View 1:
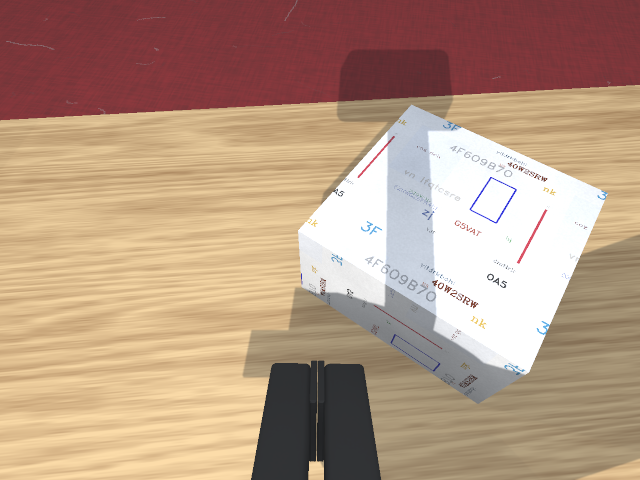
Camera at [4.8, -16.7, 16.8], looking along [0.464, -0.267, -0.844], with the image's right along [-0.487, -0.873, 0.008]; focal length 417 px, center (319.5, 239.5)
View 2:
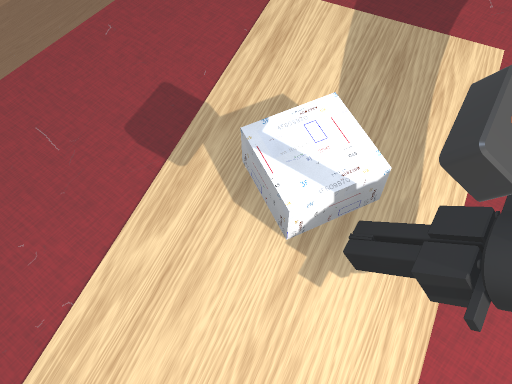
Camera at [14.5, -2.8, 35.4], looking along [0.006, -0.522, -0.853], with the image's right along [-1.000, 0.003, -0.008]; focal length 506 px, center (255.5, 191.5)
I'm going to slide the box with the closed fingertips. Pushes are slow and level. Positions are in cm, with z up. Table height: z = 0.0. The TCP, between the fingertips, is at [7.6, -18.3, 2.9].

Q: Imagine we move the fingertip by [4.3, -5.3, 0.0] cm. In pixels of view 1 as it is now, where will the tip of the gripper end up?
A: [380, 225]

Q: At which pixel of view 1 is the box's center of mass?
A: [442, 243]

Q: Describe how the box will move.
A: It slides, and turns clockwise by about 20° (seen from above).

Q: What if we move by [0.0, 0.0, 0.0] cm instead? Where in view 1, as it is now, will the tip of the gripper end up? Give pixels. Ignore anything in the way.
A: [316, 388]

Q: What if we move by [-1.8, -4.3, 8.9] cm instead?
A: [625, 218]

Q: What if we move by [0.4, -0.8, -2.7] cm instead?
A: [329, 385]
